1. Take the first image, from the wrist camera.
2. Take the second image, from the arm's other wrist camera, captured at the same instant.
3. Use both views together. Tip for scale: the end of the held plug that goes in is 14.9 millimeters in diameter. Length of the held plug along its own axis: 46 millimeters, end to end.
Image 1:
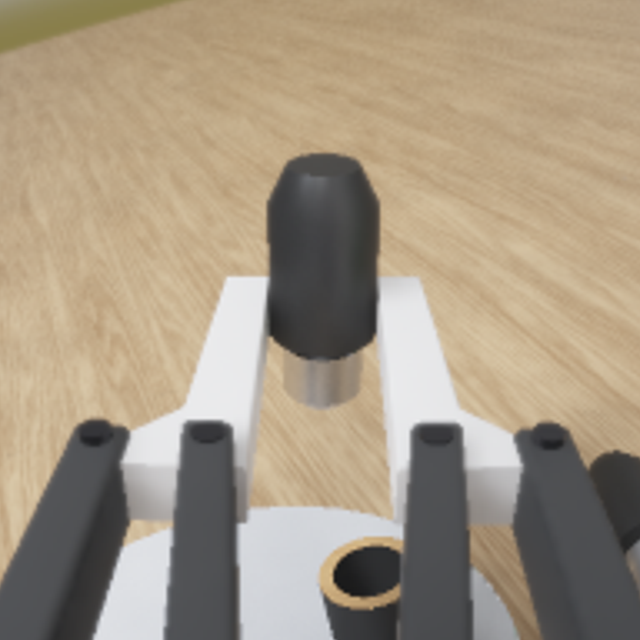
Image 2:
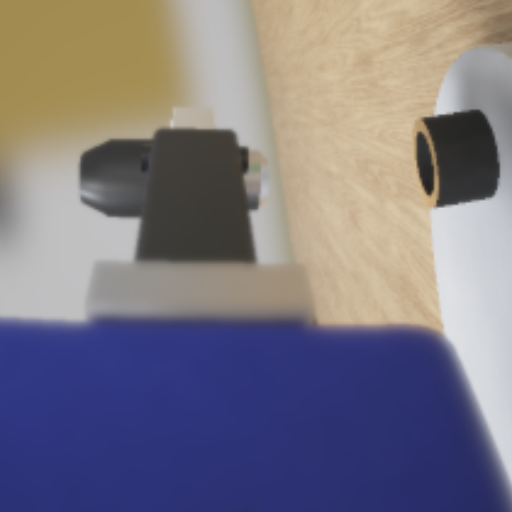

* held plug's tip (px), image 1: x=322, y=394
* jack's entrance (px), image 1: x=369, y=570
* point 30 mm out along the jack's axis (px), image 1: x=345, y=455
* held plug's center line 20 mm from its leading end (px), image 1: x=323, y=300
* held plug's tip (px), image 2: x=266, y=180
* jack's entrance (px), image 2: x=424, y=163
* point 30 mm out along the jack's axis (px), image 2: x=301, y=183
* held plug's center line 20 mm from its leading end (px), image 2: x=185, y=179
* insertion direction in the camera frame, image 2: [0.98, -0.16, -0.15]
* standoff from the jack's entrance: 38 mm
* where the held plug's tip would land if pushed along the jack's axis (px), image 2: x=413, y=156
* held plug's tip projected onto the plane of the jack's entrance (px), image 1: x=355, y=541
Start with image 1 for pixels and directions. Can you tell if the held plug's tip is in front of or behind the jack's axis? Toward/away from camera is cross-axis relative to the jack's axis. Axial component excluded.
behind
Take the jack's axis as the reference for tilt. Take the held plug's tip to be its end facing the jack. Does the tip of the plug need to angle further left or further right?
Further right
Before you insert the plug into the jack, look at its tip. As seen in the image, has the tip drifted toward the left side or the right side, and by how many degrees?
The left side, 11 degrees
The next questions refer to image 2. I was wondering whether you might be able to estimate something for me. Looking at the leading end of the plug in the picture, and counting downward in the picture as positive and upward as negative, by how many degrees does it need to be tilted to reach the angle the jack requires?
-10°
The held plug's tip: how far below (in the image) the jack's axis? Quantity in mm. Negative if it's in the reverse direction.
-2
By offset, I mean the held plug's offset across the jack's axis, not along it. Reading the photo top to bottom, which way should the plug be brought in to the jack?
Toward the bottom
